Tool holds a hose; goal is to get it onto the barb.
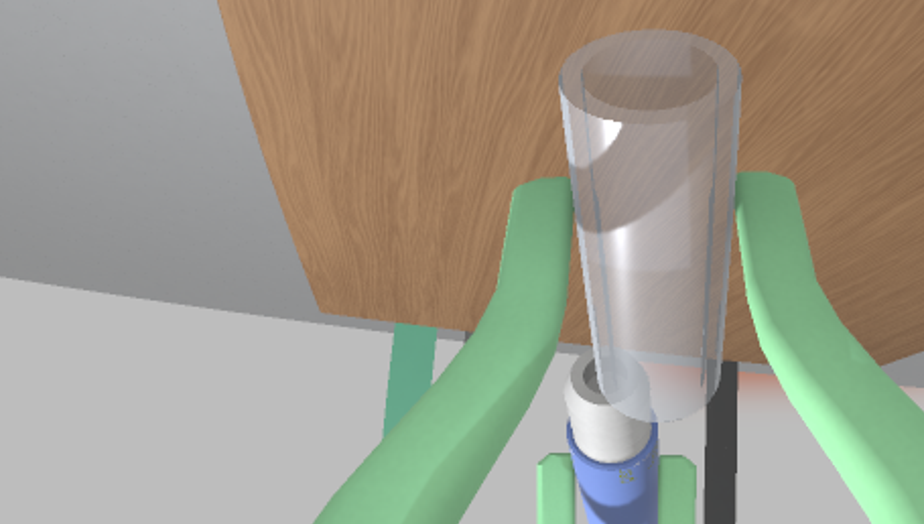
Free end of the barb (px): (605,374)
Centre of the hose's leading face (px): (658,371)
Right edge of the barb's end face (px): (640,372)
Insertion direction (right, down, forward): [0.03, 0.61, 0.79]
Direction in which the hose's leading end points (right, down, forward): [0.04, 0.66, 0.75]
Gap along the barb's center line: 1 mm
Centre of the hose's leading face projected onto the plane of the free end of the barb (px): (658,374)
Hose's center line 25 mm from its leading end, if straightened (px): (657,272)

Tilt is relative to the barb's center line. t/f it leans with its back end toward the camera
false

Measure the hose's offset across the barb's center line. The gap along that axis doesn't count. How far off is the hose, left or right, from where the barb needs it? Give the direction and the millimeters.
9 mm right

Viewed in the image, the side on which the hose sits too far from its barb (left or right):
Right
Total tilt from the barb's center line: 4.1°
